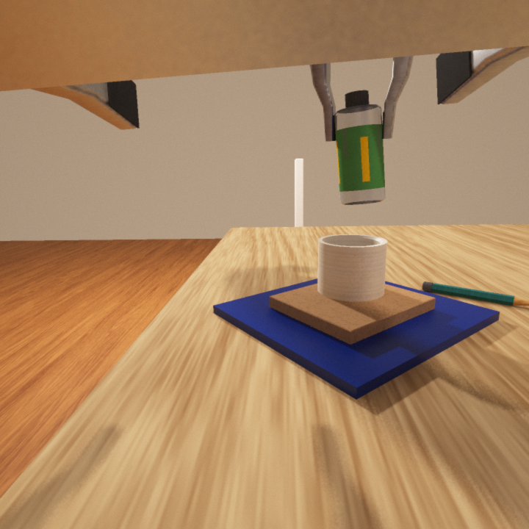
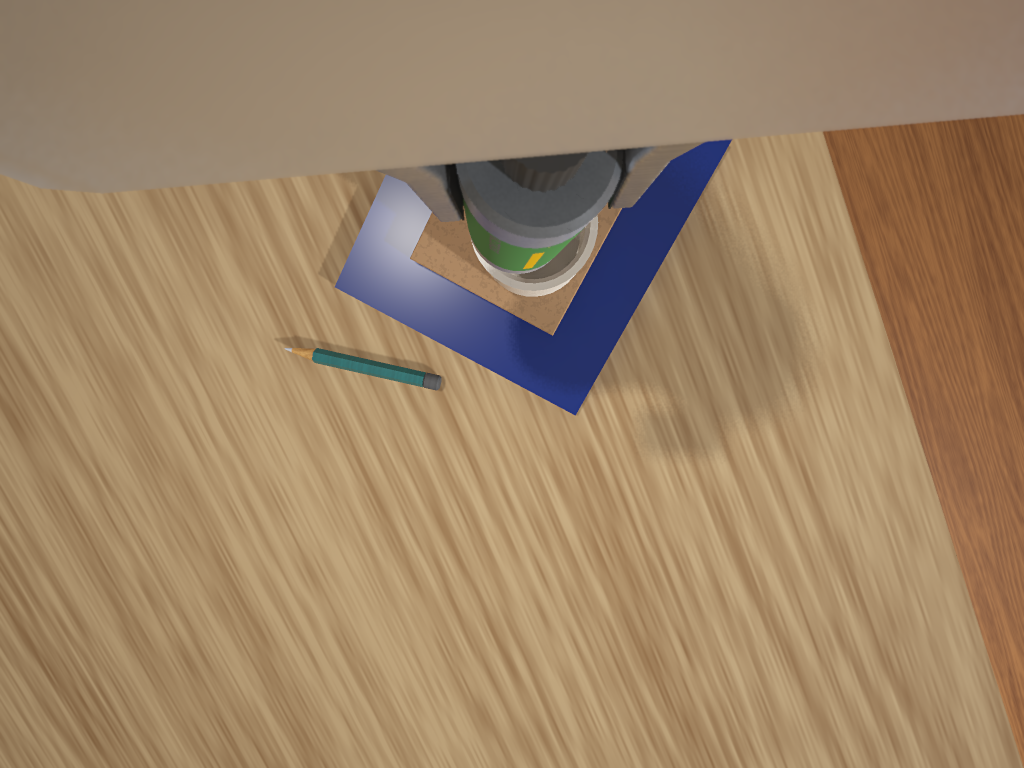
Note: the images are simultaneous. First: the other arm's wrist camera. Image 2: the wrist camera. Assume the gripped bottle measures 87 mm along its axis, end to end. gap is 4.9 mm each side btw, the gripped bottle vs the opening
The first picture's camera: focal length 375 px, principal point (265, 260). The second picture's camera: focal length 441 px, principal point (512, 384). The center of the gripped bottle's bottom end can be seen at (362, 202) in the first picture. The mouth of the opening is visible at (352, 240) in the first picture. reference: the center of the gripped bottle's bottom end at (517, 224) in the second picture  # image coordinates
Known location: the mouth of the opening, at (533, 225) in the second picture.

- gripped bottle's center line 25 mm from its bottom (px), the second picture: (522, 207)
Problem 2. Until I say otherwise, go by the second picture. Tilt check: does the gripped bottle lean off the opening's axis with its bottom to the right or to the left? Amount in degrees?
6 deg left
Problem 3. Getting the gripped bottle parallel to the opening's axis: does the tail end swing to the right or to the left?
left
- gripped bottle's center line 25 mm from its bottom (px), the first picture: (361, 172)
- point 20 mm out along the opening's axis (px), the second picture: (533, 214)
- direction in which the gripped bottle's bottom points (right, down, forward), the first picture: [0.11, 0.97, 0.20]
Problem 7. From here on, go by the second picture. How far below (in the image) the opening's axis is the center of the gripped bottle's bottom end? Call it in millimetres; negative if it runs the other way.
+6
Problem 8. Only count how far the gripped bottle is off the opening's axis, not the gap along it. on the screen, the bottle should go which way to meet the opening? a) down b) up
b
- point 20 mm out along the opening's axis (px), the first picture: (353, 216)
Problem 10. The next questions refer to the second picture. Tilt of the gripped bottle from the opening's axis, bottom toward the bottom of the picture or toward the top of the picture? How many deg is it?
0 deg
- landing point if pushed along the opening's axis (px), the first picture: (361, 239)
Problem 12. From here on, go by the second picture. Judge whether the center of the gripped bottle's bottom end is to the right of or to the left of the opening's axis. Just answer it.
left
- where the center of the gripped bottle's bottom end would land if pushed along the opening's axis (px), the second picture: (519, 240)
